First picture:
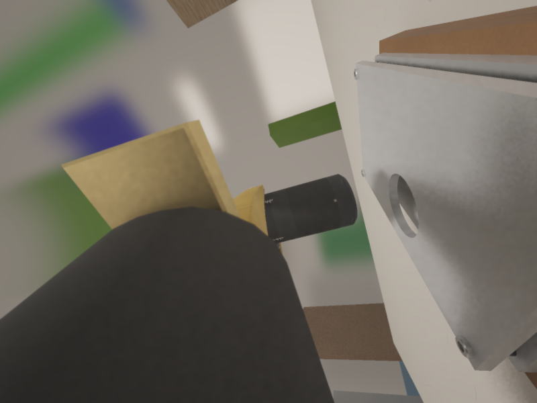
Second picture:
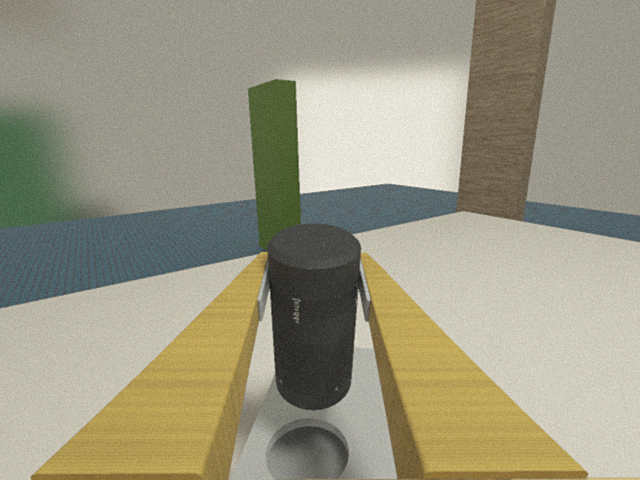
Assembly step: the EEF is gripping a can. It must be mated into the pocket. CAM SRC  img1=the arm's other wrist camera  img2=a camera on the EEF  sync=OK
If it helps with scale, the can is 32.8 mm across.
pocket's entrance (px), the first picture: (401, 205)
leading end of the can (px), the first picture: (347, 198)
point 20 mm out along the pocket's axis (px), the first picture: (361, 212)
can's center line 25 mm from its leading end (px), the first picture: (308, 208)
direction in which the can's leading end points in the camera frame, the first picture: [0.96, -0.26, -0.11]
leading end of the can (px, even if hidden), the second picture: (313, 380)
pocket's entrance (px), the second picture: (307, 450)
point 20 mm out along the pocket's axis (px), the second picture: (305, 411)
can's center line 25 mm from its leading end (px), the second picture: (313, 335)
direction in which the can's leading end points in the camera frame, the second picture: [-0.01, 0.90, 0.44]
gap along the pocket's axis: 24.7 mm
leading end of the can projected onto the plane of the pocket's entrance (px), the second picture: (315, 425)
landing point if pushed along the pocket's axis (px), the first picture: (391, 189)

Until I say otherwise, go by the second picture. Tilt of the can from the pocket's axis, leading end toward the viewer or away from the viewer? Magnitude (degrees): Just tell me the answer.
10° away

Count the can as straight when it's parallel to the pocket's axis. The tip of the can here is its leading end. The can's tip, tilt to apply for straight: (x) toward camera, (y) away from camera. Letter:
x

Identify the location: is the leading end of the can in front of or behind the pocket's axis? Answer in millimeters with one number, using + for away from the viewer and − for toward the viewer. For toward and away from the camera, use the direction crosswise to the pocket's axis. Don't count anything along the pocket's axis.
+12.7

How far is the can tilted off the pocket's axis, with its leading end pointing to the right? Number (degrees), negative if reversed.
-1
